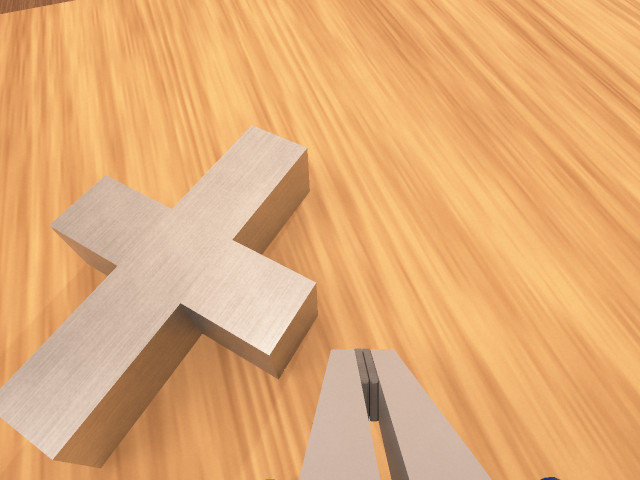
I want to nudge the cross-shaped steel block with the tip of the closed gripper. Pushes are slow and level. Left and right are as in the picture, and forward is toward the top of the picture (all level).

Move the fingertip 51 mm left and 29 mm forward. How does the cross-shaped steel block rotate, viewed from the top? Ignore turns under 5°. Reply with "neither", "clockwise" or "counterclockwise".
neither

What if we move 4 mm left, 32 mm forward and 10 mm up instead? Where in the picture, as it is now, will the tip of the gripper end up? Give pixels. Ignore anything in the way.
(344, 247)

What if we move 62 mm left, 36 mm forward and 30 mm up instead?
(129, 197)
